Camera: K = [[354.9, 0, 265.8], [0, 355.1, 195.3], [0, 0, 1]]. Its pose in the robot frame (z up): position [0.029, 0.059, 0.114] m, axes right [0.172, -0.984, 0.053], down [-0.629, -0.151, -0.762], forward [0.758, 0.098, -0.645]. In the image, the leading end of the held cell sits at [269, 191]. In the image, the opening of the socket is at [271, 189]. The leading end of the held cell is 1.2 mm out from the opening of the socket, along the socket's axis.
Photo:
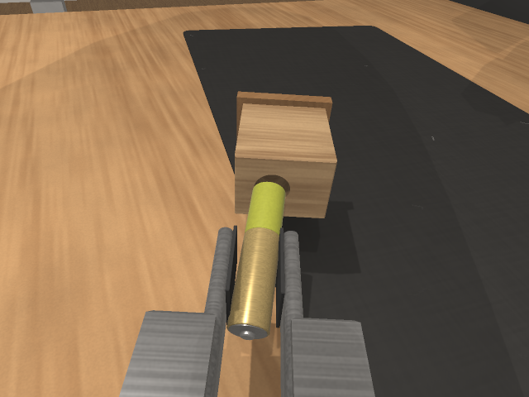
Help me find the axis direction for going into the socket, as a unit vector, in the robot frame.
[0.99, 0.15, 0.00]
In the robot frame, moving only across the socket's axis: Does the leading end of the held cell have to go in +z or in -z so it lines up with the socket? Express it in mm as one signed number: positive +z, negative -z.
0.1
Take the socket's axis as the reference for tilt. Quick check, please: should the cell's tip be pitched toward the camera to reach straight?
No
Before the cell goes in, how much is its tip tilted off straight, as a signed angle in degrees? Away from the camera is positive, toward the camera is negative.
-11°
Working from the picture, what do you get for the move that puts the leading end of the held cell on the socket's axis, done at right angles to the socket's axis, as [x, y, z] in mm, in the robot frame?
[0.1, -0.8, 0.1]
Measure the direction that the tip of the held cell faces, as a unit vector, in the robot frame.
[0.98, 0.06, 0.19]
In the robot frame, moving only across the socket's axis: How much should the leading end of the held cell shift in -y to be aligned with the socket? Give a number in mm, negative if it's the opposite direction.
0.8
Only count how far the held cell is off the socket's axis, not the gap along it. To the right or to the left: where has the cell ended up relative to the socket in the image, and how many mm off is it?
To the left, 0.8 mm
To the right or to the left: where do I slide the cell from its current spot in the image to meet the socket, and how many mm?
To the right, 0.8 mm
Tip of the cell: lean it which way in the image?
Left
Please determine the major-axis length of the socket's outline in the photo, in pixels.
36 px
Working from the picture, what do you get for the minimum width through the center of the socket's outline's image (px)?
28 px
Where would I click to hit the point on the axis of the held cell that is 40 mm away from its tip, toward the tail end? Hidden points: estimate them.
[250, 316]
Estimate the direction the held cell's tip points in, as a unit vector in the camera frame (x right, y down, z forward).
[0.12, -0.77, 0.62]
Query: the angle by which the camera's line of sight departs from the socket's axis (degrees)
39 degrees
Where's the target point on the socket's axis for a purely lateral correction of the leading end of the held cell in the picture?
[271, 191]
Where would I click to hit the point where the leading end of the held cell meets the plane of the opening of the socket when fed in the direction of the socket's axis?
[269, 189]
